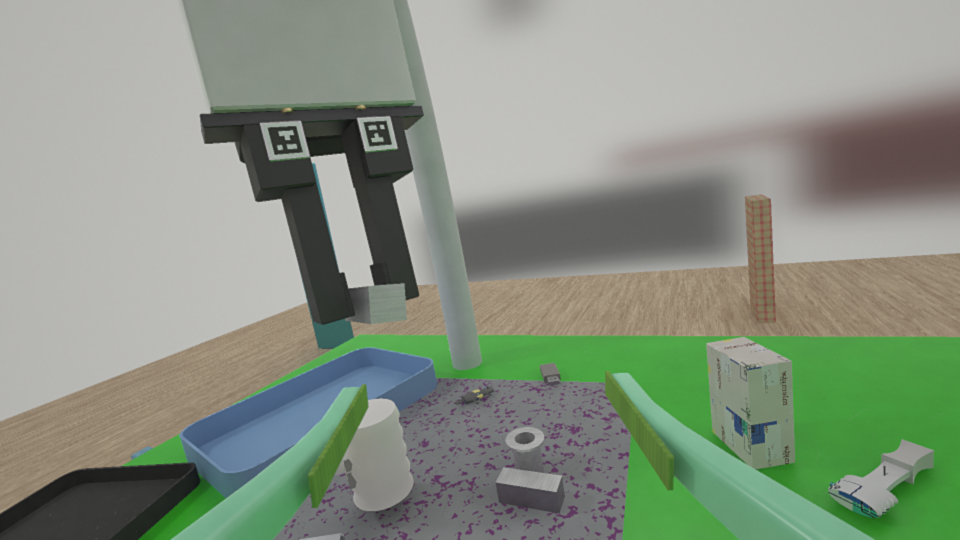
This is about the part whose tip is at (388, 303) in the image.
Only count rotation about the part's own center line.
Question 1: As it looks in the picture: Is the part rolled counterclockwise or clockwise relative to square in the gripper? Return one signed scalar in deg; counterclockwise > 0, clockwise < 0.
-11

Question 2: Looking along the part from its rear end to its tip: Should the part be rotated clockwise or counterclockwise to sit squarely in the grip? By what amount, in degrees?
clockwise, 11°

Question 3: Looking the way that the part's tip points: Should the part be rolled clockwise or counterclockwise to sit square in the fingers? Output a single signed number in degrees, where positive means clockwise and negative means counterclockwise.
+11

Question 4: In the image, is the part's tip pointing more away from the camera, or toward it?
toward
